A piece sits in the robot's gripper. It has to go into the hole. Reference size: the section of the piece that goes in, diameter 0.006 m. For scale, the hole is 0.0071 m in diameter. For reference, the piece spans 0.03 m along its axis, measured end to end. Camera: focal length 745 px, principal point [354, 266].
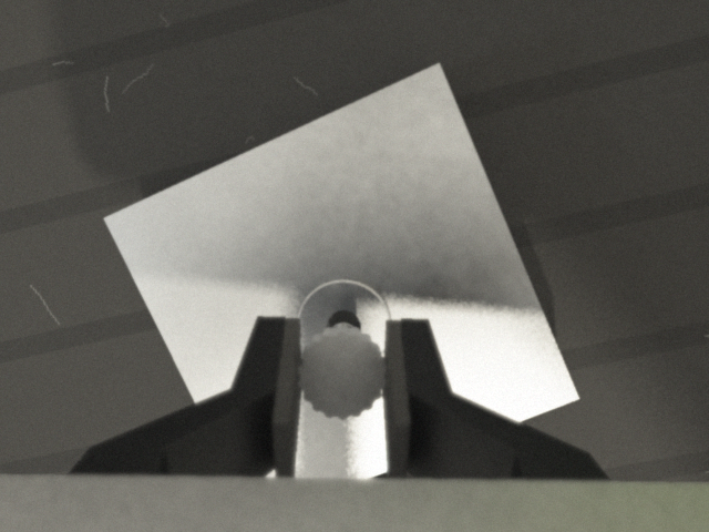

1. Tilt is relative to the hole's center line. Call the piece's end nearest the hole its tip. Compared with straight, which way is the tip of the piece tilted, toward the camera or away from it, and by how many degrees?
Away from the camera, 6°

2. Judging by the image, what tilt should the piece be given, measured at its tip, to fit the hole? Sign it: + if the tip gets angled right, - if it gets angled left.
4°

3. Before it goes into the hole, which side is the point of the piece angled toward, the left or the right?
It's angled toward the left.
